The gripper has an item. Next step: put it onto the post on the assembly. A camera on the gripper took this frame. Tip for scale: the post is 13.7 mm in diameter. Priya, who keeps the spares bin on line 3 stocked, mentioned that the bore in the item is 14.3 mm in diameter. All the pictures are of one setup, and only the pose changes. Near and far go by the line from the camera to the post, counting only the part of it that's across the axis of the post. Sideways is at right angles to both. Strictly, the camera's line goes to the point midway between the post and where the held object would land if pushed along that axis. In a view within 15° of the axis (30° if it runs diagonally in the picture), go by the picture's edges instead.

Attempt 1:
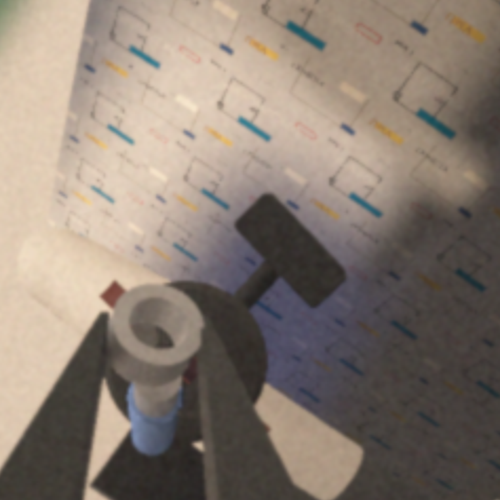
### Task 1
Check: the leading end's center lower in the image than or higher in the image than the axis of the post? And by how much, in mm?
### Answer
2.3 mm higher

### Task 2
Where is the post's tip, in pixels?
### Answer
(157, 378)

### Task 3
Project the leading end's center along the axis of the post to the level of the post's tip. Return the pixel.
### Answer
(147, 370)

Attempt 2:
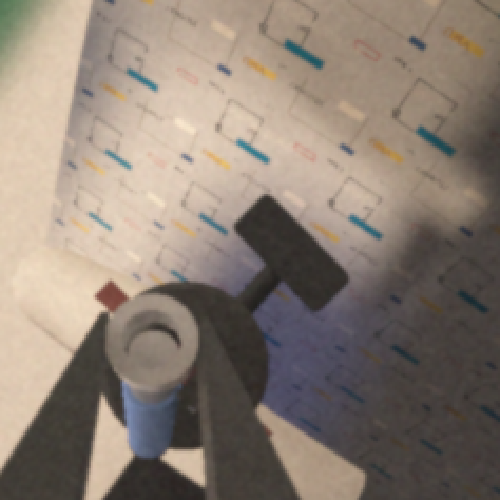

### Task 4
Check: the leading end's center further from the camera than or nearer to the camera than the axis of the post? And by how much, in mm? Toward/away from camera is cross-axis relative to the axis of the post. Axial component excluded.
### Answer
1.5 mm nearer

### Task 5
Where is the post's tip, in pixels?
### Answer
(153, 354)

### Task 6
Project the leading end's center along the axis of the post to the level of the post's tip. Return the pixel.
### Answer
(153, 360)

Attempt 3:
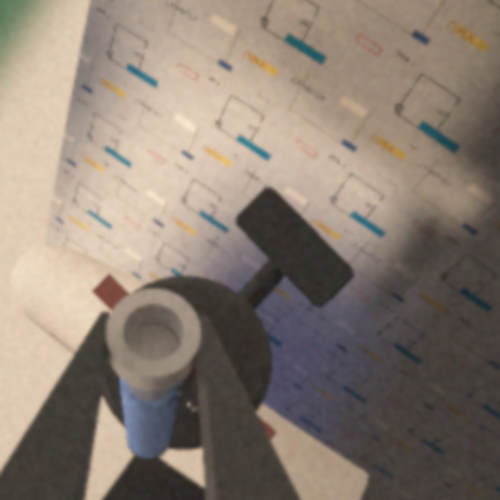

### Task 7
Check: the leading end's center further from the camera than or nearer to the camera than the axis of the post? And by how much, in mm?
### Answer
0.0 mm

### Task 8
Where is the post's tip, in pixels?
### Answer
(152, 348)

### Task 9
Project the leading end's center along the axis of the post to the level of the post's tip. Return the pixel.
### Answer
(152, 348)

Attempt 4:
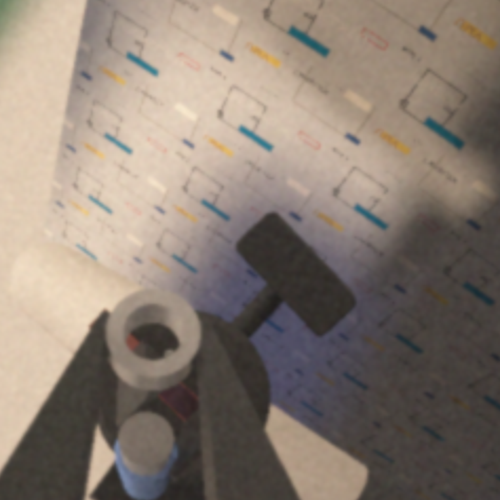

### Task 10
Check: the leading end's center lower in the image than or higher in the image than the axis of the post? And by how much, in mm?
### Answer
22.6 mm higher

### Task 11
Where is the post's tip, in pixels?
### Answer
(145, 438)

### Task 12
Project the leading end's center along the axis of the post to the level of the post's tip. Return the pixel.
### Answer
(152, 352)

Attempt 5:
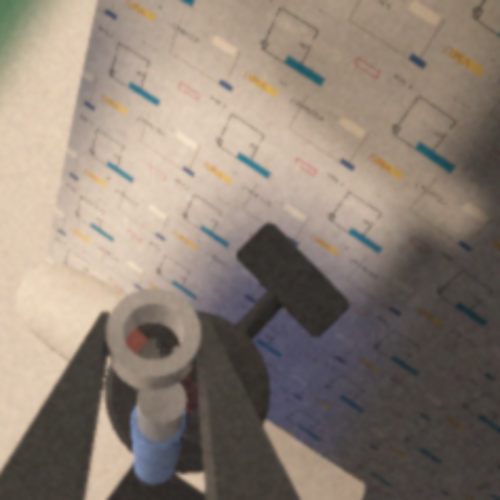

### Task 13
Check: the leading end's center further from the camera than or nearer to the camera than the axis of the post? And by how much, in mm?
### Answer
6.9 mm further

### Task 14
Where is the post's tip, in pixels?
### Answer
(161, 399)

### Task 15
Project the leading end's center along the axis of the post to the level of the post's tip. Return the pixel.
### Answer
(151, 375)

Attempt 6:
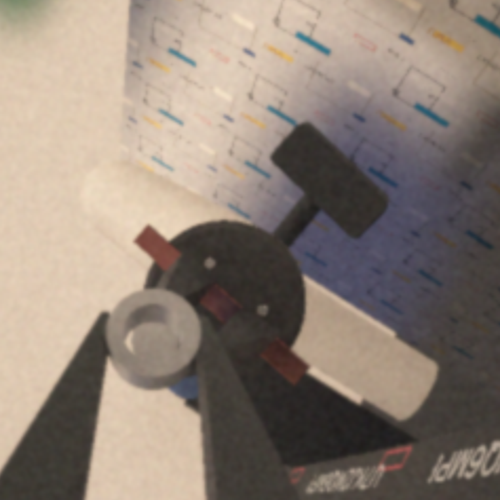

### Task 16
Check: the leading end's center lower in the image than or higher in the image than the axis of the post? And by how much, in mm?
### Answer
5.4 mm lower

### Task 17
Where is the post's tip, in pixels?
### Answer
(154, 341)

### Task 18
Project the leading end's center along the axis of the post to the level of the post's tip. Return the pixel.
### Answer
(163, 359)

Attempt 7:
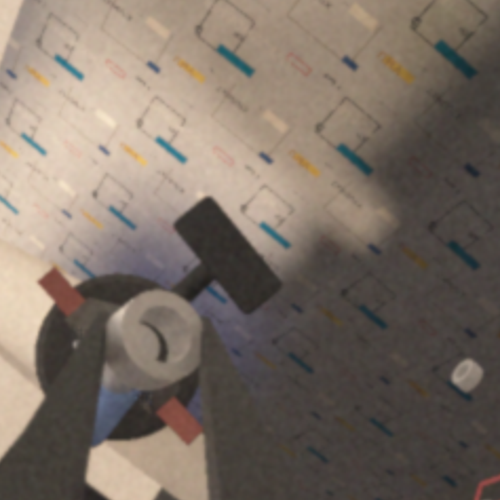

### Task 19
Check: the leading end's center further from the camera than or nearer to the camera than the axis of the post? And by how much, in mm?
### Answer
4.1 mm nearer

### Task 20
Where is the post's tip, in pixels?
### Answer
(134, 346)

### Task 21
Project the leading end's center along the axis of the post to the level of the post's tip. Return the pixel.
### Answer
(134, 362)

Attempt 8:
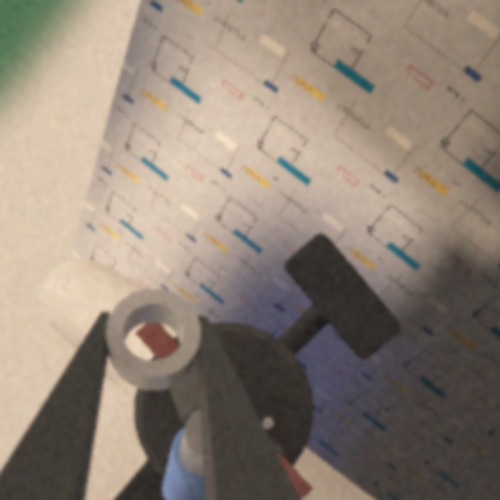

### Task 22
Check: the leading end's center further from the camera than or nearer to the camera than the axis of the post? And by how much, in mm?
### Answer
18.2 mm further

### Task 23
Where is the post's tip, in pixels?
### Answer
(213, 432)

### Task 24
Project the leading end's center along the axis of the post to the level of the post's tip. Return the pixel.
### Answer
(152, 348)
